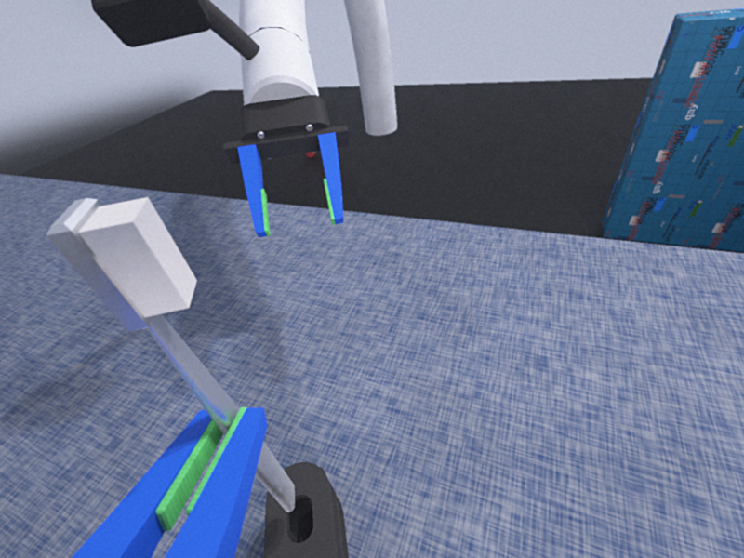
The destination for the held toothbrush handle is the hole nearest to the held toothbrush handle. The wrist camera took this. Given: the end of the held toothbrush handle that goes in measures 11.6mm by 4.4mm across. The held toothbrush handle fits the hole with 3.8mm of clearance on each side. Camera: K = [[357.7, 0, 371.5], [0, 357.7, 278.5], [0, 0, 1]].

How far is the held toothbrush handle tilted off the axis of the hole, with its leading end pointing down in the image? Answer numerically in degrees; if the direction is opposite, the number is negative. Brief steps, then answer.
Leading end at (291, 500)
50 mm back along its center line: (253, 450)
If it were straight, that would be at (253, 450)
The difference has a component of 0.3 px up in the image
At about 3.02 px/mm, that's 0.3 / 3.02 = 0.1 mm
Its rear end leans asin(0.1 / 50) = 0° that way
Final answer: 0

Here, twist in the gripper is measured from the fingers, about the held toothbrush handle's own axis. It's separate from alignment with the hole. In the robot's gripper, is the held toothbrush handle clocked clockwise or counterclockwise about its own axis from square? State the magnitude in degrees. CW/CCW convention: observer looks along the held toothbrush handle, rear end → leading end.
11° counterclockwise

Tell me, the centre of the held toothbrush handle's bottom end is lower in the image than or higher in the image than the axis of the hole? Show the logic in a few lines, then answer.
Leading end at (291, 500), hole at (299, 517)
Gap along the axis ≈ 13.5 mm
Pushed straight in, it lands at (299, 509)
Its miss has a component of 8.0 px up in the image
Scale that way ≈ 2.53 px/mm
Offset = 8.0 / 2.53 = 3.2 mm
Final answer: Higher

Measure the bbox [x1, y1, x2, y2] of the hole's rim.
[286, 494, 313, 543]

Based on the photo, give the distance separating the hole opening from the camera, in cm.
19.9 cm

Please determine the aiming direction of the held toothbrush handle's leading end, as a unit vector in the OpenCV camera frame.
[0.12, 0.75, 0.65]

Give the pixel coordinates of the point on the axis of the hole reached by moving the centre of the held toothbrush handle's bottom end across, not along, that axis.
(292, 508)
